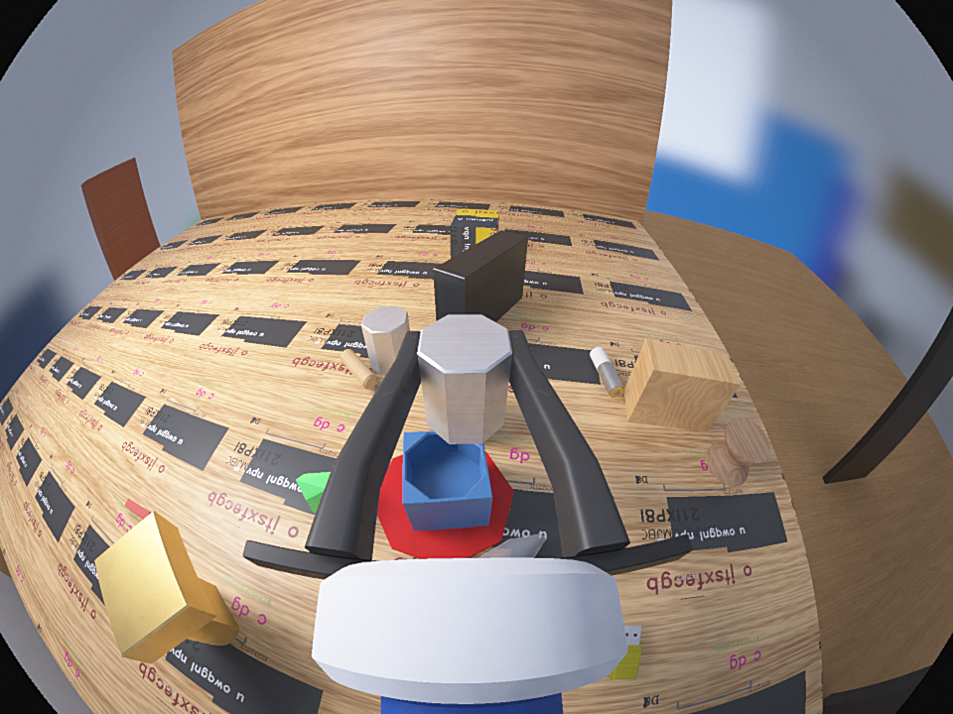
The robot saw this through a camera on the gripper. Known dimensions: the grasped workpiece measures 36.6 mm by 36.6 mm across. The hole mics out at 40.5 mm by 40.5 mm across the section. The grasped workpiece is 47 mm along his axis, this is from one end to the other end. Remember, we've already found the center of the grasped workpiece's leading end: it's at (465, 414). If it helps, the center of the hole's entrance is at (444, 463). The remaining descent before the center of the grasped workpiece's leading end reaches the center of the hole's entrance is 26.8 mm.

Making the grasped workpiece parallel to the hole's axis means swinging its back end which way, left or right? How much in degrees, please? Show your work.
Lower end at (465, 414)
30 mm back along its center line: (465, 370)
If it were straight, that would be at (465, 370)
The difference has a component of 0.0 px left
At about 2.32 px/mm, that's 0.0 / 2.32 = 0.0 mm
Its back end leans asin(0.0 / 30) = 0° that way
Final answer: 0°
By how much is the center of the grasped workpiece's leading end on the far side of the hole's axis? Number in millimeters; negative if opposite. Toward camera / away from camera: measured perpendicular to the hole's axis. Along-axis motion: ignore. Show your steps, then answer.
Lower end at (465, 414), hole at (444, 463)
Gap along the axis ≈ 26.8 mm
Pushed straight in, it lands at (465, 444)
Its miss has a component of 17.8 px to the far side
Scale that way ≈ 1.54 px/mm
Offset = 17.8 / 1.54 = 11.6 mm
Final answer: 11.6
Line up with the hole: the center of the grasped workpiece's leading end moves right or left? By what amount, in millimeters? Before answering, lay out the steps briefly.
Lower end at (465, 414), hole at (444, 463)
Gap along the axis ≈ 26.8 mm
Pushed straight in, it lands at (465, 444)
Its miss has a component of 22.2 px right
Scale that way ≈ 1.84 px/mm
Offset = 22.2 / 1.84 = 12.1 mm
Final answer: 12.1 mm left
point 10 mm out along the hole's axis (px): (443, 453)
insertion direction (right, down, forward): [-0.02, 0.75, 0.66]
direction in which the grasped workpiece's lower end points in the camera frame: [-0.02, 0.75, 0.66]
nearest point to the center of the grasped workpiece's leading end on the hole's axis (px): (441, 434)
